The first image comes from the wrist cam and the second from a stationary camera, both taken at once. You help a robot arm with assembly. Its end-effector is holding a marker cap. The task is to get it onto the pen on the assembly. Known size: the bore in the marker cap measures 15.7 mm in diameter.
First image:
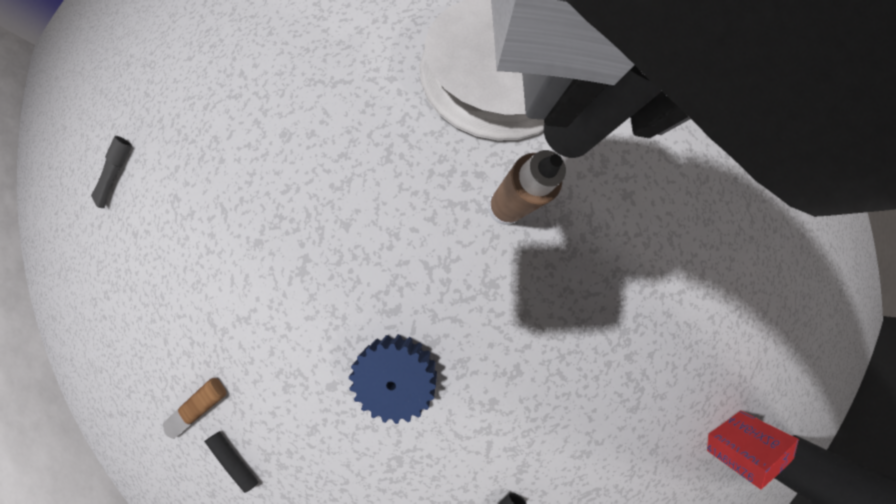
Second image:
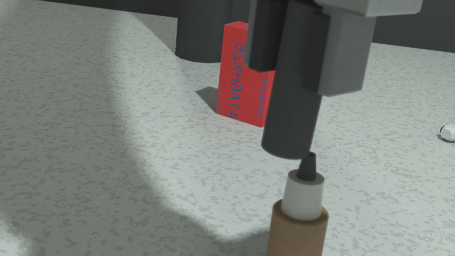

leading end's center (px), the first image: [568, 133]
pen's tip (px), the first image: [556, 160]
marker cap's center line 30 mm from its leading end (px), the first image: [602, 93]
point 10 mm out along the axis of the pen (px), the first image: [566, 150]
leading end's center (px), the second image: [284, 148]
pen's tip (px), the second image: [309, 153]
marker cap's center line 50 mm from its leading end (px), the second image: [314, 11]
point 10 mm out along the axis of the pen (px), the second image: [314, 128]
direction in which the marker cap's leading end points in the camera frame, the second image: [-0.16, 0.91, 0.38]
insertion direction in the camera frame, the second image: [-0.10, 0.93, 0.36]
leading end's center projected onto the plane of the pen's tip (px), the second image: [284, 154]
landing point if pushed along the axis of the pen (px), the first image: [566, 135]
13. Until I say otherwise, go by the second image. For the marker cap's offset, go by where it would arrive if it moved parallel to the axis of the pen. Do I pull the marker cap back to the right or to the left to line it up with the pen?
right
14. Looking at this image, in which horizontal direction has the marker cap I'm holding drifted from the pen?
To the left.
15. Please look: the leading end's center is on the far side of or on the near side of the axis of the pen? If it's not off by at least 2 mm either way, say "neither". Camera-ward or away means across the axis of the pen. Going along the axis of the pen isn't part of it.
near side
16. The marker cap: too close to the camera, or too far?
Too close
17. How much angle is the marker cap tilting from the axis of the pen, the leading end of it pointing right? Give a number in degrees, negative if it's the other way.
-3
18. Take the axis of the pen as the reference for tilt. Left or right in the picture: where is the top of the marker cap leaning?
Right
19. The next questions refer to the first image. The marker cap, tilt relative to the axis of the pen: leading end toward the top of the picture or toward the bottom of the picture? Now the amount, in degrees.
up, 2 degrees
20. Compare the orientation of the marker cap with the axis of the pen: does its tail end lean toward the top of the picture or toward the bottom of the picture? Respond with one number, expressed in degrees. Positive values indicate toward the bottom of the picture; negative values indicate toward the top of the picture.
2
